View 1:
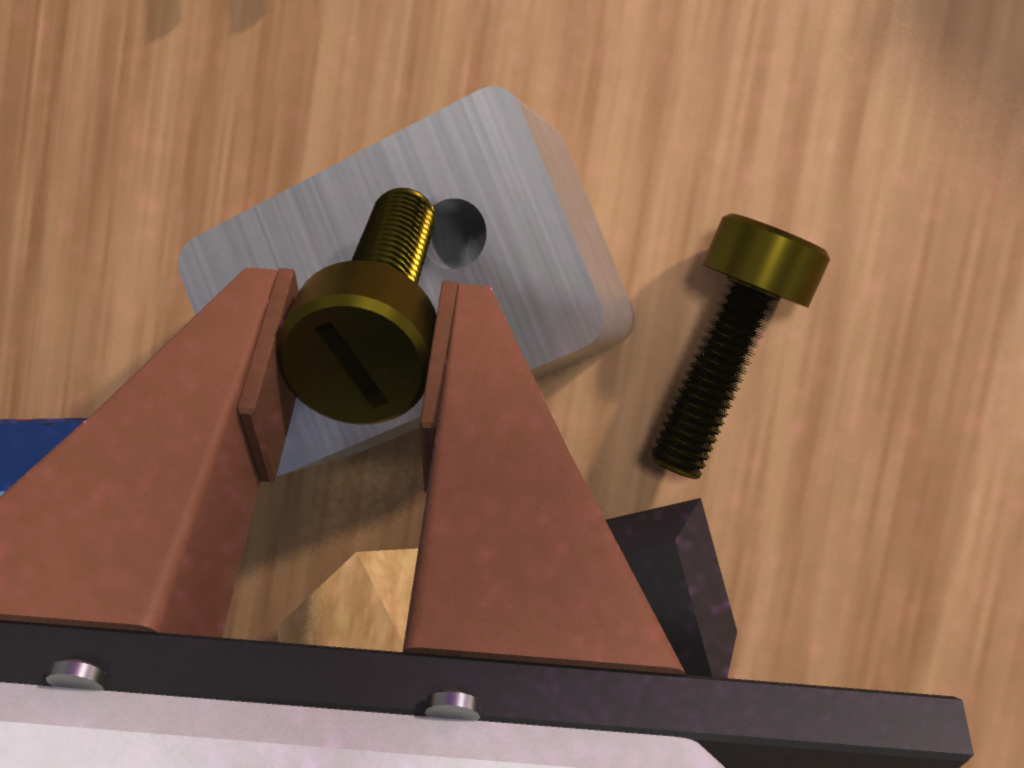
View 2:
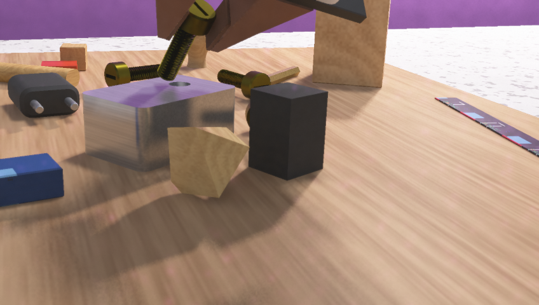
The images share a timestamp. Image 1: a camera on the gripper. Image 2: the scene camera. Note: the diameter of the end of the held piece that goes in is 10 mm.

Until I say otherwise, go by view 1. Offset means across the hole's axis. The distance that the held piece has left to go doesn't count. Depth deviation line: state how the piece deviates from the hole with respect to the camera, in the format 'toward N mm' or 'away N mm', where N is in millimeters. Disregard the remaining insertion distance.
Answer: away 7 mm
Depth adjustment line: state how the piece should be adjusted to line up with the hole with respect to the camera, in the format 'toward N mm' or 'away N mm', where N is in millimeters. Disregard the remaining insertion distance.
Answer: toward 7 mm
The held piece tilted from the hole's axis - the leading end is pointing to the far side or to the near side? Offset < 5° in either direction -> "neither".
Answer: Far side
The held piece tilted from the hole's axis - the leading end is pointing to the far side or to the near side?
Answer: Far side
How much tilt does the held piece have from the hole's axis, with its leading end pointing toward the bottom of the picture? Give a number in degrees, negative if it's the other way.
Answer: -26
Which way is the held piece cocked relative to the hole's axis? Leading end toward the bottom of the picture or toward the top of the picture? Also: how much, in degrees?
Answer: 26° up
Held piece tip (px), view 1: (404, 215)
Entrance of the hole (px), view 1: (453, 233)
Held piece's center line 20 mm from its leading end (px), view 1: (383, 275)
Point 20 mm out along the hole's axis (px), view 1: (404, 221)
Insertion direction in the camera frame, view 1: [0.27, -0.05, 0.96]
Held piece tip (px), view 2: (165, 75)
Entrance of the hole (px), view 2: (179, 84)
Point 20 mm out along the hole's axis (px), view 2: (179, 45)
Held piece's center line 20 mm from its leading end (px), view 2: (180, 44)
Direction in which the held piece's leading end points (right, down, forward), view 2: [-0.45, 0.67, 0.59]
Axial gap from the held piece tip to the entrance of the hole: 5 mm
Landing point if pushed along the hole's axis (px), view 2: (165, 83)
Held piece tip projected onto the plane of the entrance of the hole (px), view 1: (415, 218)
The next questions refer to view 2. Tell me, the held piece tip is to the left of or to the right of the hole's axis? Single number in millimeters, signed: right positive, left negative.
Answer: -7
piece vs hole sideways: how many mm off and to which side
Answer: 7 mm, left
